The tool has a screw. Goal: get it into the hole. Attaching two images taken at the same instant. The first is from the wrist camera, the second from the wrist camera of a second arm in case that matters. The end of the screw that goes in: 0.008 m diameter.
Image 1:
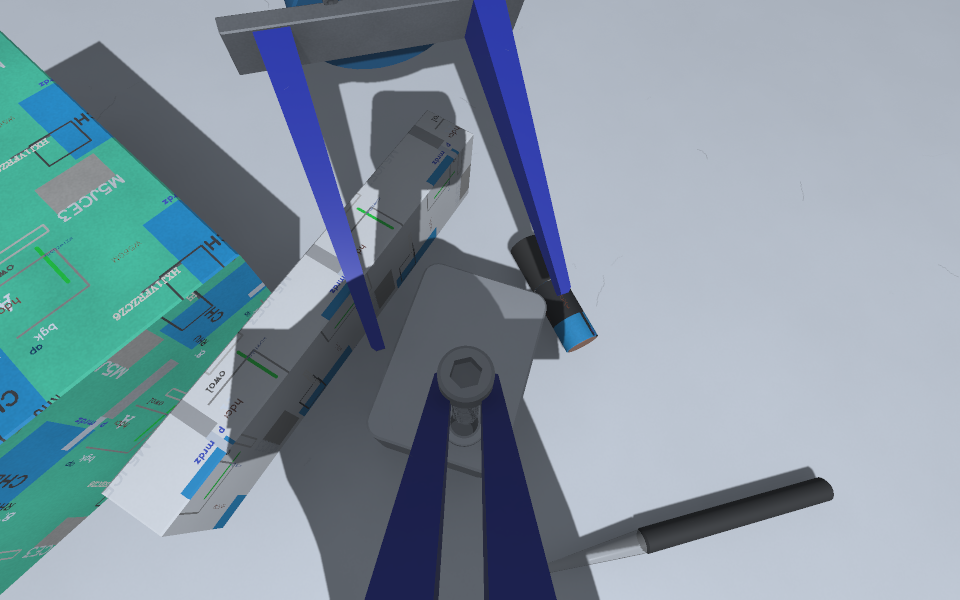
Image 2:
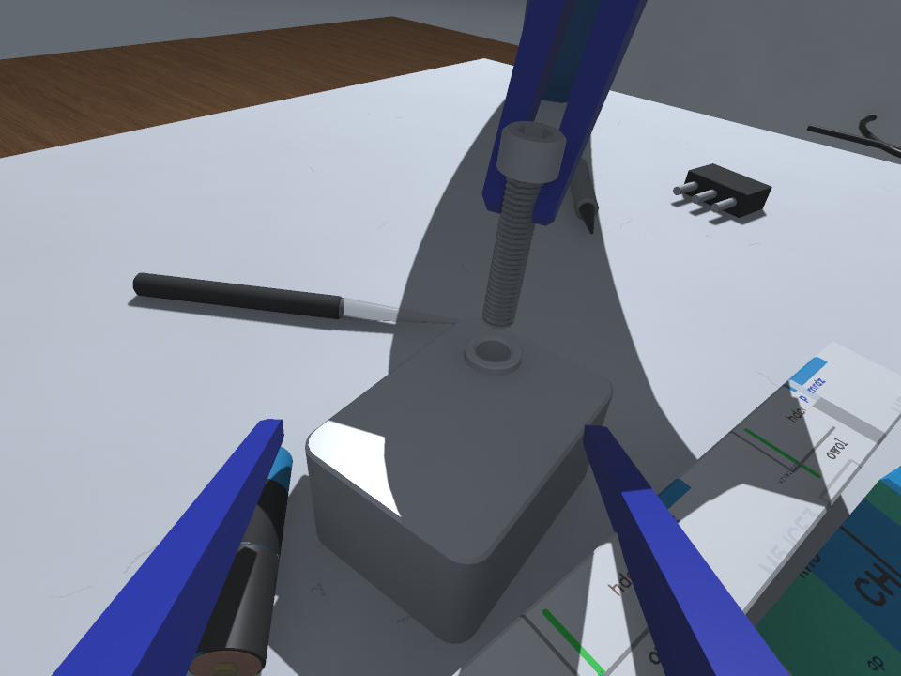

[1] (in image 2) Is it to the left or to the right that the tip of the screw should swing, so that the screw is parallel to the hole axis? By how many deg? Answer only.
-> 2° right
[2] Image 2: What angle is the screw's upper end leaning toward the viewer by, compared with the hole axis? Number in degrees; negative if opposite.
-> 2
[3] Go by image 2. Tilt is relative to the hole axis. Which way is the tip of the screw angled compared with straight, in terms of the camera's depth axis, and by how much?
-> Away from the camera, 2°
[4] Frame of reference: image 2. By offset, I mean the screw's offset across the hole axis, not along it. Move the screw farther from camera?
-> Yes
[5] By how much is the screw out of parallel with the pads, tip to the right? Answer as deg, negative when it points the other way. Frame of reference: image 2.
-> 0
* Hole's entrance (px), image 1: [464, 421]
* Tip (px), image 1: [465, 411]
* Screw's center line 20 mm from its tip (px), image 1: [465, 397]
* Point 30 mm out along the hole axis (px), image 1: [469, 405]
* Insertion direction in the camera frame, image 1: [-0.08, 0.37, 0.92]
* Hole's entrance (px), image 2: [493, 348]
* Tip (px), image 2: [497, 319]
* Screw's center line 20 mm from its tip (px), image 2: [511, 248]
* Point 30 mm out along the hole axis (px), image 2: [509, 244]
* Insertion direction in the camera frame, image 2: [-0.07, 0.79, 0.61]
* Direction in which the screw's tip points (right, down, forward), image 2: [-0.10, 0.76, 0.64]
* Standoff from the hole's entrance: 10.3 mm
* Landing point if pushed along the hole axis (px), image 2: [492, 352]
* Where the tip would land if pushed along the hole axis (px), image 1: [463, 416]
